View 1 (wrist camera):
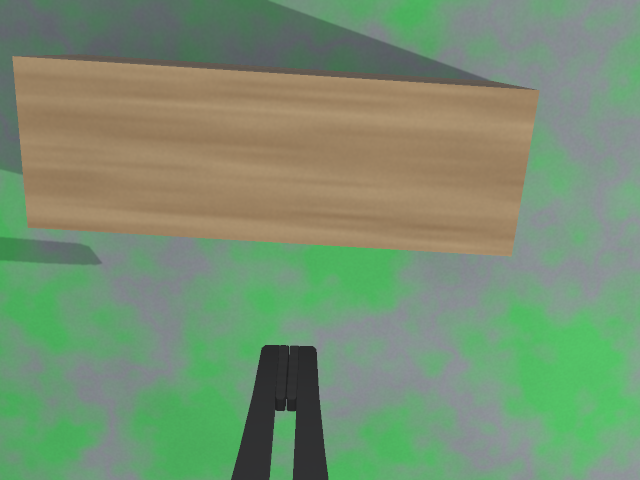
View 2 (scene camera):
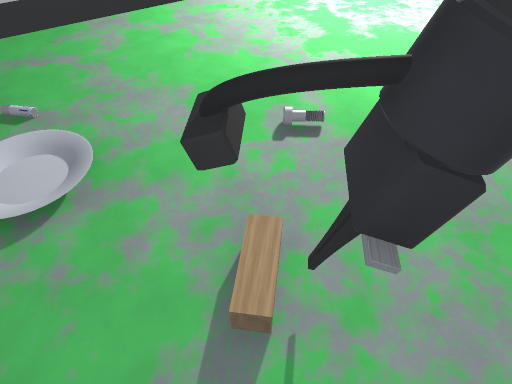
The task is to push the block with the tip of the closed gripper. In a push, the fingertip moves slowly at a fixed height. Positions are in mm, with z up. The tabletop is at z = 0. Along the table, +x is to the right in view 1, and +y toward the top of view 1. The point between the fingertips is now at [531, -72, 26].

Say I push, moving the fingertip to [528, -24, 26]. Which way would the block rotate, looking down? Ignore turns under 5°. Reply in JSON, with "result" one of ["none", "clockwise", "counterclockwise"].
{"result": "none"}

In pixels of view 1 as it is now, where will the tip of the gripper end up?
[272, 140]

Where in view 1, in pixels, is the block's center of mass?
[279, 148]

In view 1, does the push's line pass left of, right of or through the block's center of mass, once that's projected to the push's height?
Through it

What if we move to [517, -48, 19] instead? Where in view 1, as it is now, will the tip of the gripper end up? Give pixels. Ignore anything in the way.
[230, 241]
